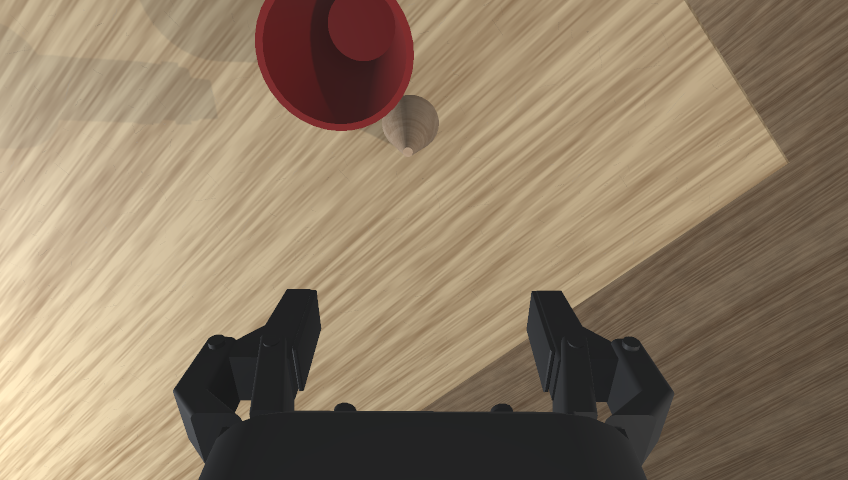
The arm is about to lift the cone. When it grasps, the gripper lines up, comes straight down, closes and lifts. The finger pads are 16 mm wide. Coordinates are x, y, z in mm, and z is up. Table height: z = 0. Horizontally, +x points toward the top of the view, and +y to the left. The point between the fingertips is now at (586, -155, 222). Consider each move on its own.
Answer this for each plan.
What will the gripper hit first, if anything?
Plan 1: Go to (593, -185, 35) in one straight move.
The cone
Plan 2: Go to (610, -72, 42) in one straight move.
The cup
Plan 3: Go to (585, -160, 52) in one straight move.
Nothing
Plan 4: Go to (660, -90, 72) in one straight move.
The cup
